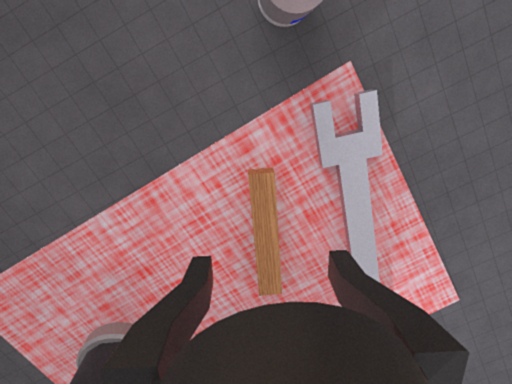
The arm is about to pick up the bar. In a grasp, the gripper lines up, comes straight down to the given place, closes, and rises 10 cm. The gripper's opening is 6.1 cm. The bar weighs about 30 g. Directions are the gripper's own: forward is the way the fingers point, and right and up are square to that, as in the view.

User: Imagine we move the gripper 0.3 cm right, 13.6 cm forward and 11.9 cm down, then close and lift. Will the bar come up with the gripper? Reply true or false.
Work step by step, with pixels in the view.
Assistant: Open fingertips: (235, 293) and (294, 291)
Their height above the table: 0.7 cm
Way in: clear.
The fingers overlap it by 1.0 cm from their tips.
Width at the pads: 2.2 cm
Once gripped, the pads press on it head-on.
Weight: about 30 g
Center of mass: (265, 234), 6.3 cm horizontally from the middle of where it's gripped
The pads can hold that.
Answer: true

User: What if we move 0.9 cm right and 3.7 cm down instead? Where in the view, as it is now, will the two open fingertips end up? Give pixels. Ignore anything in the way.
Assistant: (233, 324) and (341, 319)

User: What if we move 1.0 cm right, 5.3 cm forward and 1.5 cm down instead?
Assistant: (235, 243) and (323, 240)

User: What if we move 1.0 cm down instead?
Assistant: (213, 284) and (327, 279)

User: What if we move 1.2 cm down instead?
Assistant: (214, 288) and (327, 283)

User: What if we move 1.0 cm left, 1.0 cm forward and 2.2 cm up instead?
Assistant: (191, 224) and (306, 219)

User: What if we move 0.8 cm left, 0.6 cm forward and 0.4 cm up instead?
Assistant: (198, 257) and (311, 252)

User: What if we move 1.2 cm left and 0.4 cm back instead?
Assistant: (189, 274) and (307, 269)

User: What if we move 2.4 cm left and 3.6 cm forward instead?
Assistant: (179, 238) and (277, 234)
